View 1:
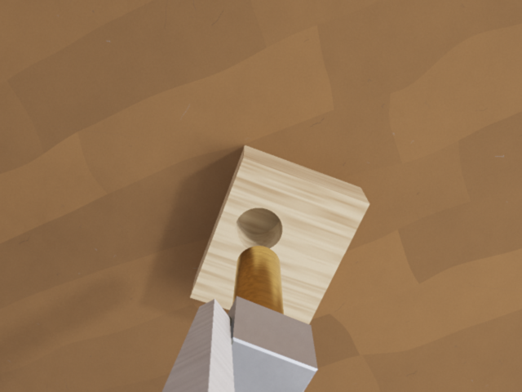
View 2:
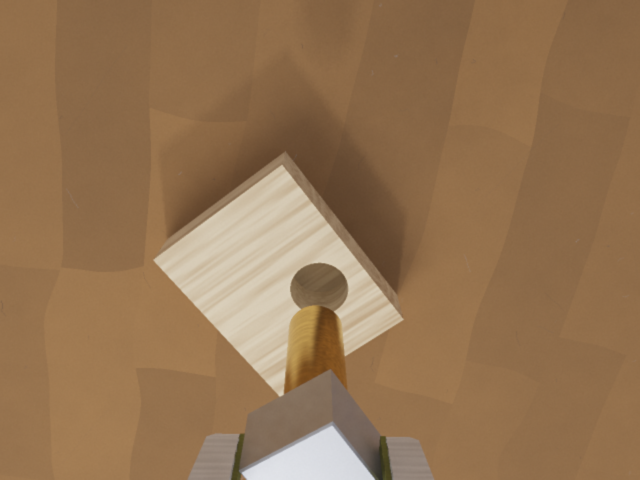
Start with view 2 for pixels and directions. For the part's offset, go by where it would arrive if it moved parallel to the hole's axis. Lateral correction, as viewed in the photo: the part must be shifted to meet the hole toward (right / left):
Right
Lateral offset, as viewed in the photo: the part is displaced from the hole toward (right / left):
Left
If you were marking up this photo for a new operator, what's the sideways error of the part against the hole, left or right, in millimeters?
Left, 1 mm
